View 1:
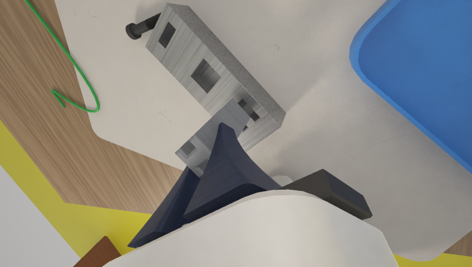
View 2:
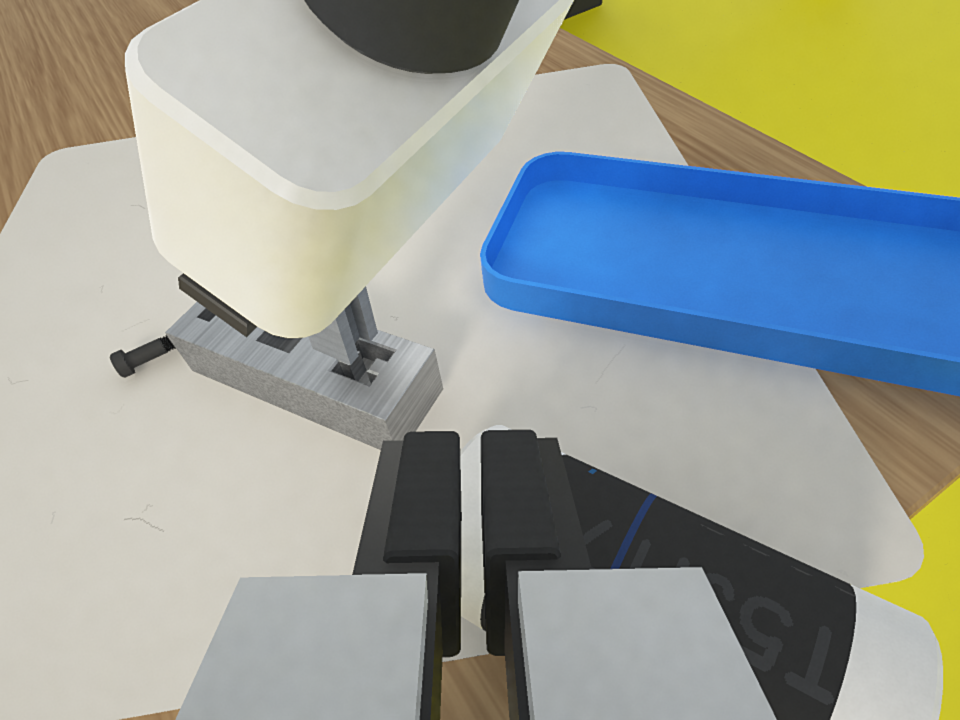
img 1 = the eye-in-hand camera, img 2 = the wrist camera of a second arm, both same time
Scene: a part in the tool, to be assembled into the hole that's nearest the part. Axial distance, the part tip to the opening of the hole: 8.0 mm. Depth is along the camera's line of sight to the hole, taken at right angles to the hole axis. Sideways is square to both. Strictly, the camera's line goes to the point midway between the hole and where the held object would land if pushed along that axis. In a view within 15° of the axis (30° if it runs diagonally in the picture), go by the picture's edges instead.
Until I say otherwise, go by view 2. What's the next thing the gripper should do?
Swing the part's rear end 2° left, pivoting on its tip. Move the part 3.5 mm right and 4.2 mm towards the camera. Then guide it straight in.
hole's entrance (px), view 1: [242, 115]
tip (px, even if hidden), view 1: [233, 114]
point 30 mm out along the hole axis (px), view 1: [226, 134]
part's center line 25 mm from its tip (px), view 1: [219, 130]
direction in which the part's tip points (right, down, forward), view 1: [0.33, -0.46, 0.82]
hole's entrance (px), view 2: [362, 360]
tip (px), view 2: [346, 342]
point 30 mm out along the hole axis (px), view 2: [343, 307]
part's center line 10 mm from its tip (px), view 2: [340, 325]
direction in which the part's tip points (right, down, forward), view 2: [0.05, 0.64, 0.77]
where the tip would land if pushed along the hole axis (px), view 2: [351, 355]
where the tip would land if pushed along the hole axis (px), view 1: [237, 110]
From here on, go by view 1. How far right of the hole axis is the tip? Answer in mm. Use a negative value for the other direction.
-4.0
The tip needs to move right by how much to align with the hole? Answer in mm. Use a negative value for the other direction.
4.0
